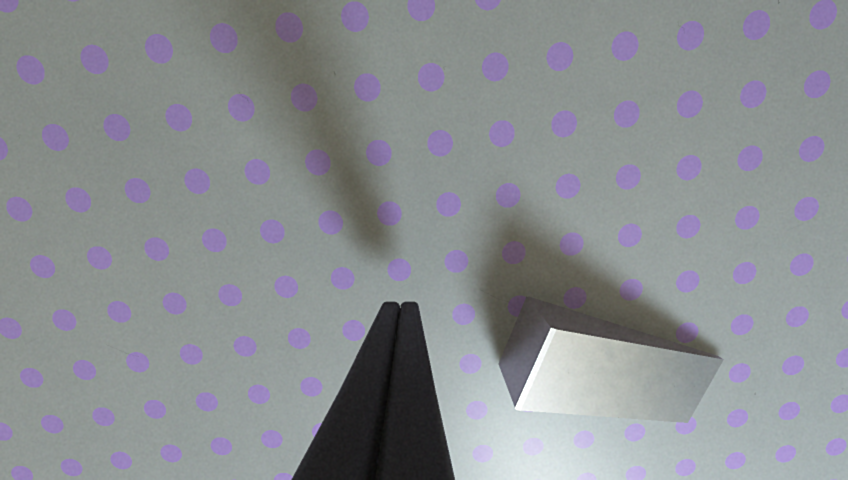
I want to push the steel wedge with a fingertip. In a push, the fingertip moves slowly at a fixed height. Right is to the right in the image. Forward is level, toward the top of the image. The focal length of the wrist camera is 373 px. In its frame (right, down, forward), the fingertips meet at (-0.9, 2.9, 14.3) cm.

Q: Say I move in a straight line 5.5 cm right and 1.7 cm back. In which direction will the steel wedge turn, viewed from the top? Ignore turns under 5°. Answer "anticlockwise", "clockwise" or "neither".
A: neither
